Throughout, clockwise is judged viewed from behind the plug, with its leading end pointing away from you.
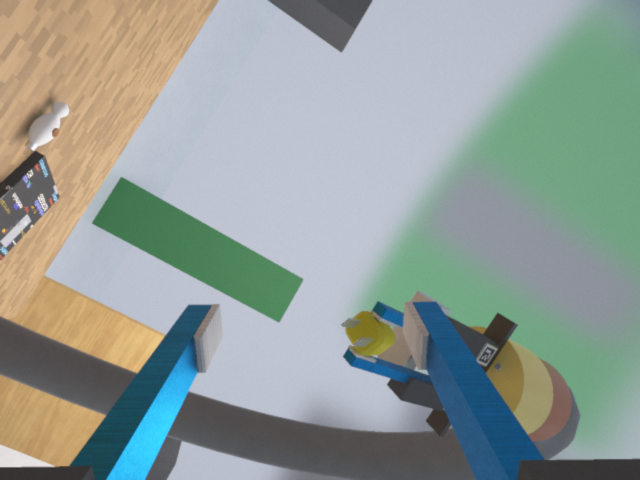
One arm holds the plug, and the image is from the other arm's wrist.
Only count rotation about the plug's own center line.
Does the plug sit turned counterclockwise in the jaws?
Yes
